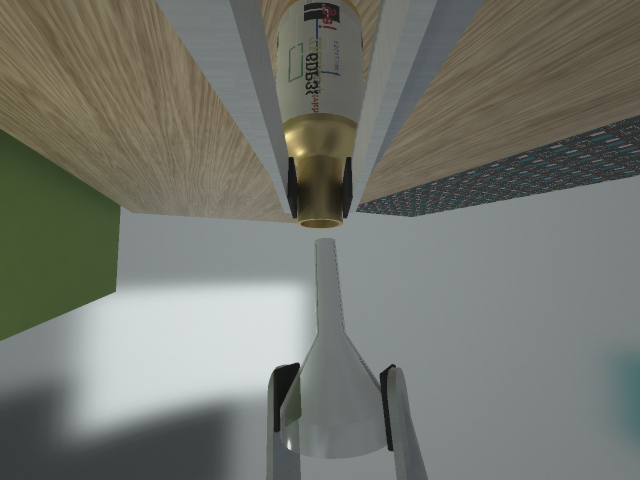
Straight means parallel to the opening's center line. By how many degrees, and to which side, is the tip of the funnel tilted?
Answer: 4° to the left
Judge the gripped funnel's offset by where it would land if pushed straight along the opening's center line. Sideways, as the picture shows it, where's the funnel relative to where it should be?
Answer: Too far right
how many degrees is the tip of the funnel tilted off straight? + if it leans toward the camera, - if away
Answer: -8°
